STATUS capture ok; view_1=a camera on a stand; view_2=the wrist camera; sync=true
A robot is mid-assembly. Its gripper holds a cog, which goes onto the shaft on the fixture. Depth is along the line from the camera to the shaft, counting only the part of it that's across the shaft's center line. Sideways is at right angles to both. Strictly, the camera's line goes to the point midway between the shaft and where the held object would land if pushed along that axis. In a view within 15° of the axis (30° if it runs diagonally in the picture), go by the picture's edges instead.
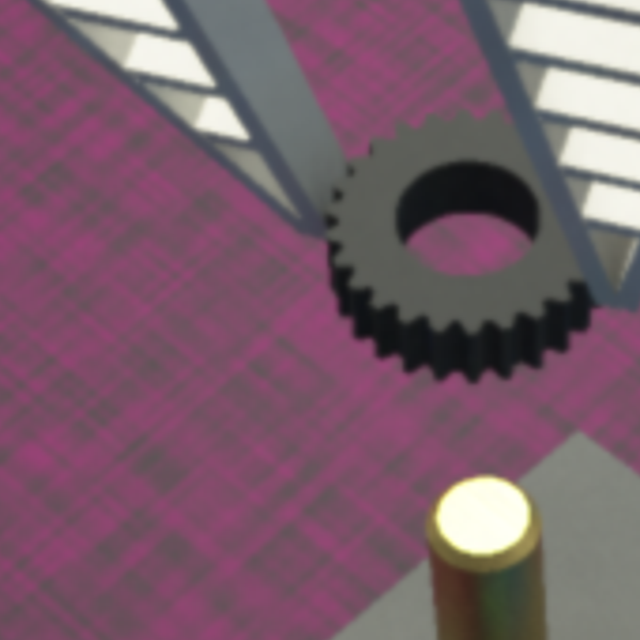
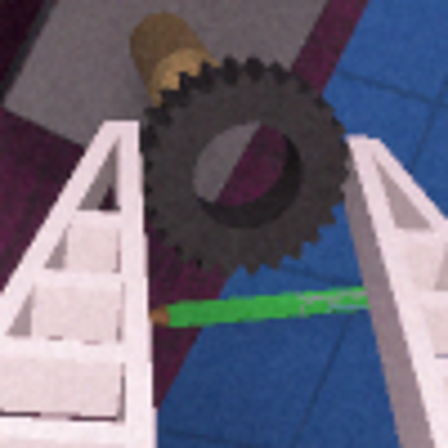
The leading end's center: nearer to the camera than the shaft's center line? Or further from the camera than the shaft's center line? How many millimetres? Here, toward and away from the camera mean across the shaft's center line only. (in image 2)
Nearer, 0.7 mm
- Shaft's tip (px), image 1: (483, 515)
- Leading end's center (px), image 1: (468, 270)
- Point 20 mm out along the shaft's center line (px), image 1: (475, 412)
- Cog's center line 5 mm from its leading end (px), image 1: (468, 241)
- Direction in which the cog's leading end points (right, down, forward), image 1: [0.01, 0.63, 0.77]
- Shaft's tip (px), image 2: (189, 89)
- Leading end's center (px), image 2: (233, 155)
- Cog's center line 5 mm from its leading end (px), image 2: (241, 167)
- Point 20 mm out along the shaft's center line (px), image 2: (207, 118)
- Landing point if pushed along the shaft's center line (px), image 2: (190, 85)
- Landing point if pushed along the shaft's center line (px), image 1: (486, 509)
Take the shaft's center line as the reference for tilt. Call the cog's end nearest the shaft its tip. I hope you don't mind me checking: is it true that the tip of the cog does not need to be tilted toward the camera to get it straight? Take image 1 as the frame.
No
